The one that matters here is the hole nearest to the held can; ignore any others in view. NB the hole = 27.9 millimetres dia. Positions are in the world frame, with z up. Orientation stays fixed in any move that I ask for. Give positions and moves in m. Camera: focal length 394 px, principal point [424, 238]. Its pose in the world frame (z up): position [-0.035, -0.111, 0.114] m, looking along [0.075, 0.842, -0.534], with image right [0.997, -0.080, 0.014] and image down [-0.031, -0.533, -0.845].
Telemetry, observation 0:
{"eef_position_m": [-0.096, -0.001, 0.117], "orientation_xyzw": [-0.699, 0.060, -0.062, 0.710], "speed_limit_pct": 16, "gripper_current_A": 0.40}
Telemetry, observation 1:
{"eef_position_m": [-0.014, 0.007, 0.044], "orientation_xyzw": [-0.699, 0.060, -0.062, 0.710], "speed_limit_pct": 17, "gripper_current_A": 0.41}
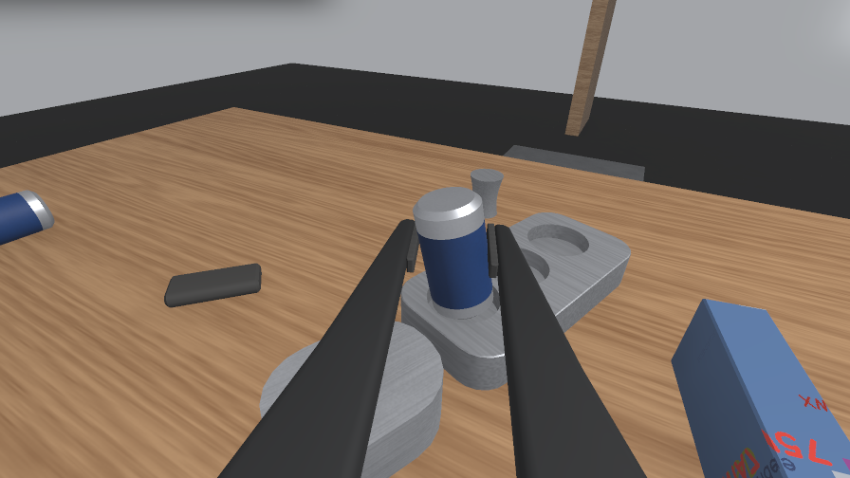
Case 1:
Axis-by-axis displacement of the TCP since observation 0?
[0.082, 0.008, -0.073]

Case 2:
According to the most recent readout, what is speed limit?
17%
